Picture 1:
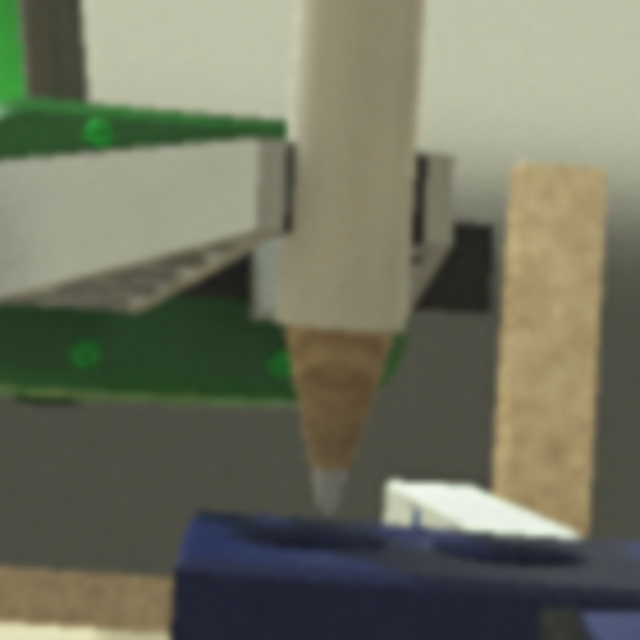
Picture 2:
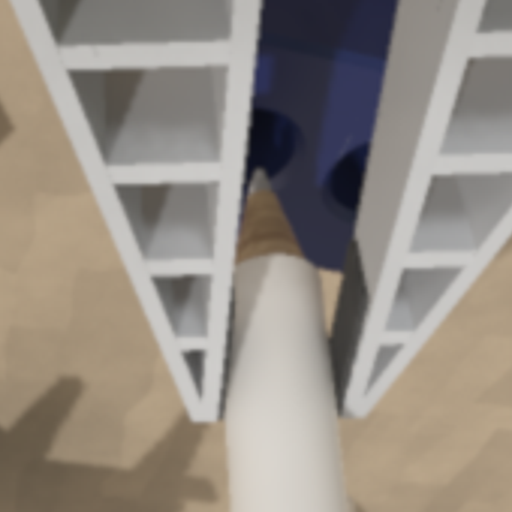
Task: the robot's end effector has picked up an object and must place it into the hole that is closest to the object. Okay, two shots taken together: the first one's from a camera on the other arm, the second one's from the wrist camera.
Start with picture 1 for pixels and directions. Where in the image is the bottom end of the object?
(327, 515)

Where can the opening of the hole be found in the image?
(306, 538)

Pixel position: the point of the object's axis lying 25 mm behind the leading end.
(340, 321)

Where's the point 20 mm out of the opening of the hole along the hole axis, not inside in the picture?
(316, 382)

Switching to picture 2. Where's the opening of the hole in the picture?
(245, 156)

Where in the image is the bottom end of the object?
(259, 173)

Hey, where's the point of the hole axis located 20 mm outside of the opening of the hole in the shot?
(254, 245)

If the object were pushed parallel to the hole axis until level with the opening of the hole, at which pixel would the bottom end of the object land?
(257, 159)

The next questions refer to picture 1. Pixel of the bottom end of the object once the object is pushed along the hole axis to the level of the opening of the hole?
(325, 540)

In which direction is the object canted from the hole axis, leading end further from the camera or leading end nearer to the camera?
further

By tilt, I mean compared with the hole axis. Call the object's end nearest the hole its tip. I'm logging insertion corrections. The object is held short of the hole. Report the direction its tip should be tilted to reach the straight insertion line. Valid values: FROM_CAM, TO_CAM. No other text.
TO_CAM
